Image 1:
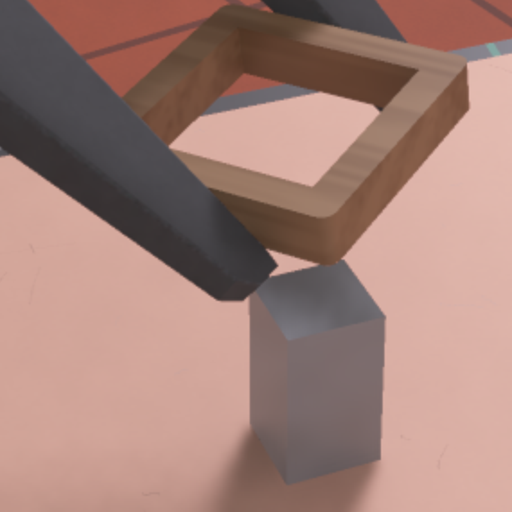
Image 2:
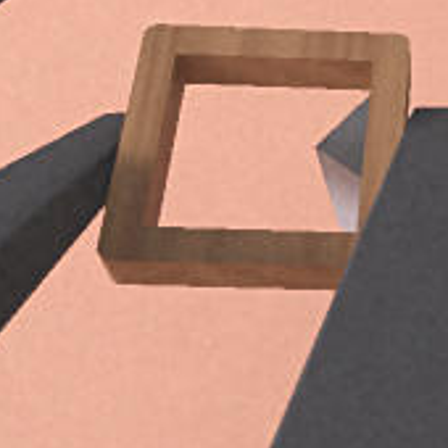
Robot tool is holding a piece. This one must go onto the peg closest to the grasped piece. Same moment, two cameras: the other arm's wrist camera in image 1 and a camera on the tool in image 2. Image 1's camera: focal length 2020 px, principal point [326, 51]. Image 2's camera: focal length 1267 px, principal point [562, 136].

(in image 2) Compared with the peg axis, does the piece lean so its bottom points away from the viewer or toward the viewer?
Away
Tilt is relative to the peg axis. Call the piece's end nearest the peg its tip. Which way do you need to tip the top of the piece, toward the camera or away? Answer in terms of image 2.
away
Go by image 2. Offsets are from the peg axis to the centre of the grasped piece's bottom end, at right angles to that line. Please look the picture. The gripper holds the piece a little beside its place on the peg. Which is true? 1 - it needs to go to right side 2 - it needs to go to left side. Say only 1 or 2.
1
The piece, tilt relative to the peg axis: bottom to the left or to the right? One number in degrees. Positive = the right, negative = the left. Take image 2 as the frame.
-4
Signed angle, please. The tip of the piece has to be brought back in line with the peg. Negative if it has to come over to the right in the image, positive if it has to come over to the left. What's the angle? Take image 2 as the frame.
-4°
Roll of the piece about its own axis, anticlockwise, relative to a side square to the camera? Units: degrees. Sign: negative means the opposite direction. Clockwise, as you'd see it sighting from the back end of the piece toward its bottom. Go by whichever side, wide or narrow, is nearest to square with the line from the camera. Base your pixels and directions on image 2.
-18
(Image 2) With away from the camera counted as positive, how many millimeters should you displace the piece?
6 mm
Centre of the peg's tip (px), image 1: [316, 298]
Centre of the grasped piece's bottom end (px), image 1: [278, 149]
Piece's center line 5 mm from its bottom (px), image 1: [273, 108]
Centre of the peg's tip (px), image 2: [374, 139]
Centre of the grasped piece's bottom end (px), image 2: [269, 167]
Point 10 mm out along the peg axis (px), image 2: [361, 86]
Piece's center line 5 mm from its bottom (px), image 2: [263, 143]
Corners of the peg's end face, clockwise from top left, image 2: [314, 146], [371, 92], [434, 132], [377, 188]
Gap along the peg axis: 9 mm
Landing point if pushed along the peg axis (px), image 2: [285, 210]
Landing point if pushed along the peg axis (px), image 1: [278, 221]
